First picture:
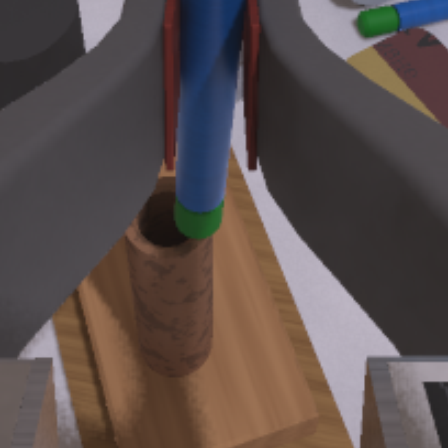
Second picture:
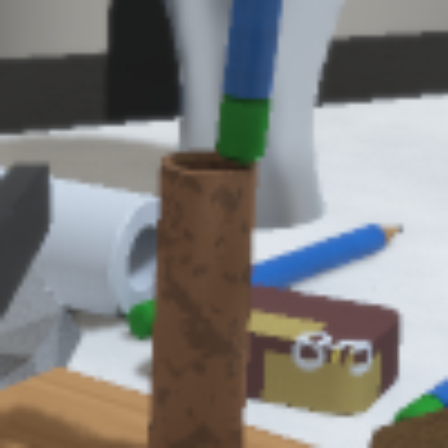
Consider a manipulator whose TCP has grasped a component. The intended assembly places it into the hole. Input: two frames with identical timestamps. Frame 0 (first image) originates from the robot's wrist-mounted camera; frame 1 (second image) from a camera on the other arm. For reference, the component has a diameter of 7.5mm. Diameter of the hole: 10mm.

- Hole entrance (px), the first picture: (168, 215)
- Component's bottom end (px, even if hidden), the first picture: (198, 219)
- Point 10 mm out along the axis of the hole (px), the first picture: (166, 182)
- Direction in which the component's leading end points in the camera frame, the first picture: [-0.06, 0.62, 0.79]
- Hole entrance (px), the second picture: (209, 162)
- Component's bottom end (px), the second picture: (239, 157)
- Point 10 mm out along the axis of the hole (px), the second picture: (212, 96)
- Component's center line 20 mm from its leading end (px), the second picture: (254, 28)
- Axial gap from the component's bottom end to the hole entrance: 0.3 mm
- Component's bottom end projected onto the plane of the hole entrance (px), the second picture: (239, 159)
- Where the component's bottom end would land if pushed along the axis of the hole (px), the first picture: (198, 220)

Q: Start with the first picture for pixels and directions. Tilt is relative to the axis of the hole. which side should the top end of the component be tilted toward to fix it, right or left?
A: left

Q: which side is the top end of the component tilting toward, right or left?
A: right

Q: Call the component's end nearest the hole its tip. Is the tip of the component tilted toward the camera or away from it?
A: away

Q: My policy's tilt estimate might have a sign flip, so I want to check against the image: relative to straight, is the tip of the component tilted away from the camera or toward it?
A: The tip is tilted away from the camera.

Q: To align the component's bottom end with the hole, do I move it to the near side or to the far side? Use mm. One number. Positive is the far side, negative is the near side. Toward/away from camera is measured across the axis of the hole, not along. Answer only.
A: 1.1
